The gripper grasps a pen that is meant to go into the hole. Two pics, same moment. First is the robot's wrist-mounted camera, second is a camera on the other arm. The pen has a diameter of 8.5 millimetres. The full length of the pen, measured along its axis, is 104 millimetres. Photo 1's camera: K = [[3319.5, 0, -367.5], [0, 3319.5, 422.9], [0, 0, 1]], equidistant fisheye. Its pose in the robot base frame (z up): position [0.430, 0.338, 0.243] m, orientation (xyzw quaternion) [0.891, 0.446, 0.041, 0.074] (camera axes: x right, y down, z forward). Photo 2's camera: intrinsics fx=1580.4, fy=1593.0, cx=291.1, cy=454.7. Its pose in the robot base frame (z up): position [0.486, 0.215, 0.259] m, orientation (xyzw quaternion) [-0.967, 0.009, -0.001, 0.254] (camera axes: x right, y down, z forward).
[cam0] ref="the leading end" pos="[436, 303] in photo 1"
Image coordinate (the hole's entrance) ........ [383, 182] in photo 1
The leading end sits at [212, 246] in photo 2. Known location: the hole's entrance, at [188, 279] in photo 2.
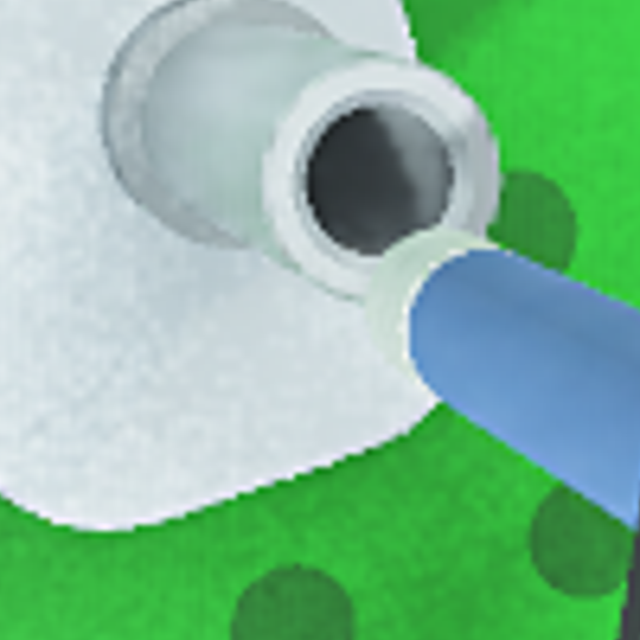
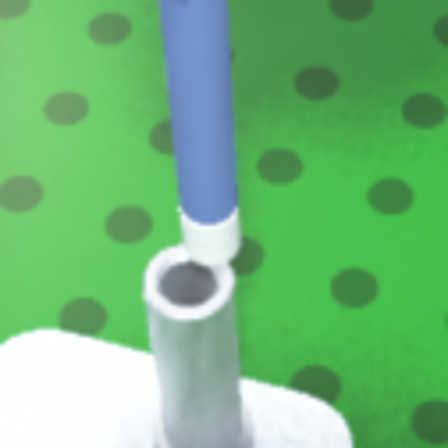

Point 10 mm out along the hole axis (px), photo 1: [424, 199]
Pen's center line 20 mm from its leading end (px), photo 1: [534, 357]
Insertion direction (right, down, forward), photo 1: [-0.01, -0.17, 0.99]
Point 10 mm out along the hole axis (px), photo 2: [184, 241]
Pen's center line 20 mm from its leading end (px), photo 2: [205, 159]
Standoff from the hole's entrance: 12.8 mm
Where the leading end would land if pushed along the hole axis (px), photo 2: [215, 295]
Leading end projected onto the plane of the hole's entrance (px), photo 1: [383, 274]
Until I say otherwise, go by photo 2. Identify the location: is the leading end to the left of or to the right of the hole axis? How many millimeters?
Right, 4.1 mm
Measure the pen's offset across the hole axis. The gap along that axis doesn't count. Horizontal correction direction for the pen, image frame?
left
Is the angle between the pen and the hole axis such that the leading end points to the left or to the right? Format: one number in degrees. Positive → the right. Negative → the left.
0.0
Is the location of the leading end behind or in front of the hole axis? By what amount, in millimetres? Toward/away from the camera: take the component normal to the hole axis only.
In front, 3.5 mm
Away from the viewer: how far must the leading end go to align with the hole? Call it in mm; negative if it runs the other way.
3.5
